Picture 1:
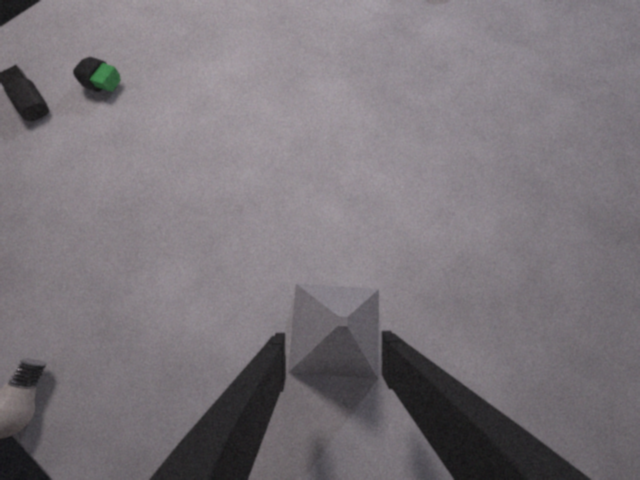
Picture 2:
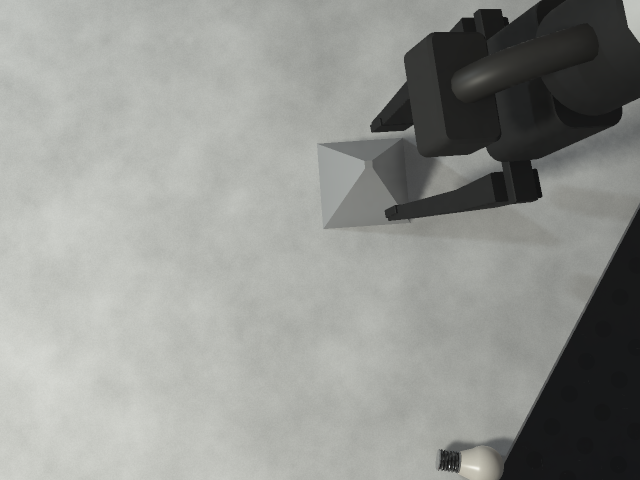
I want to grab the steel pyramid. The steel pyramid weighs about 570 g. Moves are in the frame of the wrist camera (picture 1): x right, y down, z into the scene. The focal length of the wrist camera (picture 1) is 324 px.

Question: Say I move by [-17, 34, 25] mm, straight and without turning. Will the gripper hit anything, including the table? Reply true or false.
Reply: false

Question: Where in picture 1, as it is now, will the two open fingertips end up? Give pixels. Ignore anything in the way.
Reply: [261, 398] and [344, 395]

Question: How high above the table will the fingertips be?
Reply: 19 mm

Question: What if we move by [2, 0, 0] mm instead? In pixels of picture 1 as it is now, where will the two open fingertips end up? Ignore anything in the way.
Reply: [290, 355] and [386, 353]

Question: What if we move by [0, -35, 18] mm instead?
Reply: [289, 280] and [375, 279]

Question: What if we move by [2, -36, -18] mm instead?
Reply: [287, 287] and [394, 286]

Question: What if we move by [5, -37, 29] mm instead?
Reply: [299, 275] and [380, 273]
